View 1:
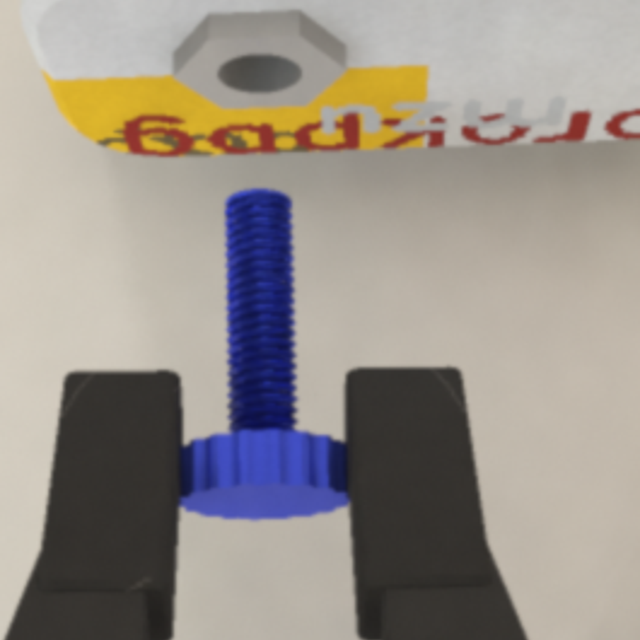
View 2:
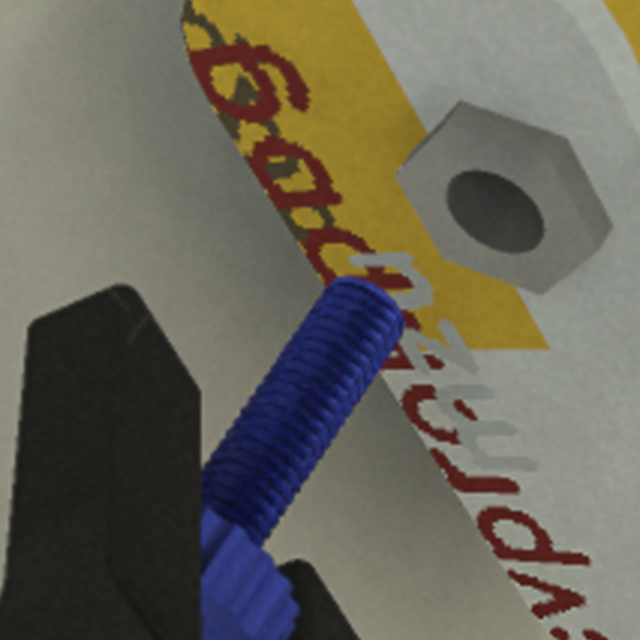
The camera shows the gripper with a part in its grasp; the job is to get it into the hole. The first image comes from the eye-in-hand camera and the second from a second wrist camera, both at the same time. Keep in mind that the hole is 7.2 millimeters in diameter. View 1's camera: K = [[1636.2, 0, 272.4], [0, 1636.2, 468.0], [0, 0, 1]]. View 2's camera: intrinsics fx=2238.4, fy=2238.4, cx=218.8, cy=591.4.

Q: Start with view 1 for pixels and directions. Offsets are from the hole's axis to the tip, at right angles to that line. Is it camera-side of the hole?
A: No.
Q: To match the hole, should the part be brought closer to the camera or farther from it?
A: Closer
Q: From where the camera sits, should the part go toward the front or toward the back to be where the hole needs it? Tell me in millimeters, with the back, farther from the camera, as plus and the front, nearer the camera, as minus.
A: -5 mm
